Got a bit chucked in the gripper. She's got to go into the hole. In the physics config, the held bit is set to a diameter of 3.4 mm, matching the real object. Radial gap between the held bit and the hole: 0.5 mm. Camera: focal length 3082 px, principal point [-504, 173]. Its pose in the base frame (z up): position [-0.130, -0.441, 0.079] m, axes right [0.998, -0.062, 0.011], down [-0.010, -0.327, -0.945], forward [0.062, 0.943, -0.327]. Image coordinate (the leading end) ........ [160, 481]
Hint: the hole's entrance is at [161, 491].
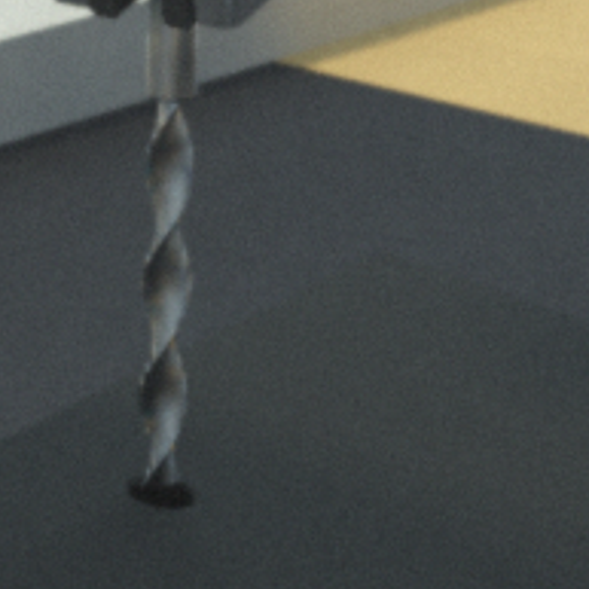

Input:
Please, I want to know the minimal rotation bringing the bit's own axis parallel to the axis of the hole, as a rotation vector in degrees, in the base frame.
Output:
[6, 6, 0]
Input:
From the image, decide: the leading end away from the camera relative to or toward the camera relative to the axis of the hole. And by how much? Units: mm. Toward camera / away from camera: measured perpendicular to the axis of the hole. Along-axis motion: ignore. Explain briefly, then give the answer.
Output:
Leading end at [160, 481], hole at [161, 491]
Gap along the axis ≈ 0.3 mm
Pushed straight in, it lands at [159, 485]
Its miss has a component of 6.2 px away from the camera
Scale that way ≈ 6.3 px/mm
Offset = 6.2 / 6.3 = 1.0 mm
Final answer: 1.0 mm away
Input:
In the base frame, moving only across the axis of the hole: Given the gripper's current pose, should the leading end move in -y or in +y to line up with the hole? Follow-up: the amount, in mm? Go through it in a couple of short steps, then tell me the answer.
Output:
Move right ≈ 0.2 mm, along [0.94, -0.32, -0.07]
Move away from the camera ≈ -1.0 mm, along [0.33, 0.94, 0.04]
y: 0.2 × -0.32 + -1.0 × 0.94 = -1.0 mm
Final answer: 1.0 mm -y
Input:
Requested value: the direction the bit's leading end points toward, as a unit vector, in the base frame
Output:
[0.04, -0.04, -1.00]
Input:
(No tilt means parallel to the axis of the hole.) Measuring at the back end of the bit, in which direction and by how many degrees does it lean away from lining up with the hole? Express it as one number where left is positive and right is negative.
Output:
+7°
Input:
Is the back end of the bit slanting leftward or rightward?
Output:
It slants leftward.
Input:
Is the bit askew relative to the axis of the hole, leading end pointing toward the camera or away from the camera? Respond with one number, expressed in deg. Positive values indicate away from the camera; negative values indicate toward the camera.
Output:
-4
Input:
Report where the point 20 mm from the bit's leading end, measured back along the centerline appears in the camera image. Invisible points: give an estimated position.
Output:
[167, 211]
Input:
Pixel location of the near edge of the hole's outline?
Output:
[159, 505]
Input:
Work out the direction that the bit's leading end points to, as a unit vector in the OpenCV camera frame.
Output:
[0.04, 0.96, 0.29]
